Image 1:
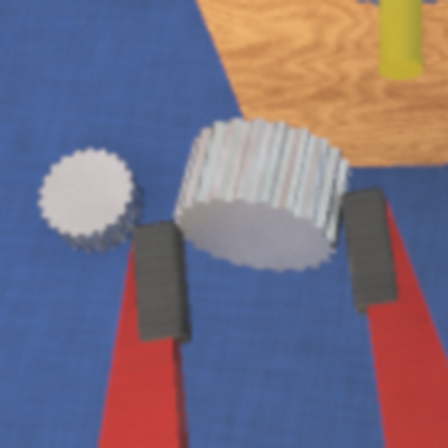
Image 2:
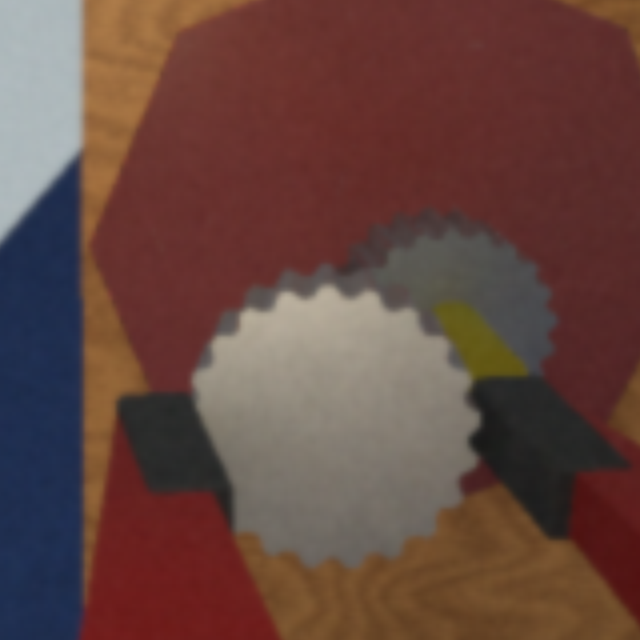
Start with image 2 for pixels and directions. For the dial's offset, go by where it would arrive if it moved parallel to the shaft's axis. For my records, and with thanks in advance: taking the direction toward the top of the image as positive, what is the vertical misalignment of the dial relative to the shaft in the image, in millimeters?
+4.7 mm
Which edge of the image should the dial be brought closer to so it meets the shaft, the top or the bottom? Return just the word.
bottom
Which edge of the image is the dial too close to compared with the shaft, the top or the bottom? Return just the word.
top
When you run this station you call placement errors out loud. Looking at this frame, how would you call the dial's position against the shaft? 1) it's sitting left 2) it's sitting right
1
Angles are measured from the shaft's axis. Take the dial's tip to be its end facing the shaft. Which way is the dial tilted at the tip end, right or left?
Right
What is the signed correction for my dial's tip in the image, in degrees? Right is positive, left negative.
-8°
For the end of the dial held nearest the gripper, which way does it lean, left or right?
left
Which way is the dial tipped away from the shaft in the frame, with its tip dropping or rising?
dropping
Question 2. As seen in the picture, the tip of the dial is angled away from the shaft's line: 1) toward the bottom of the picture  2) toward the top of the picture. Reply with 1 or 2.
1
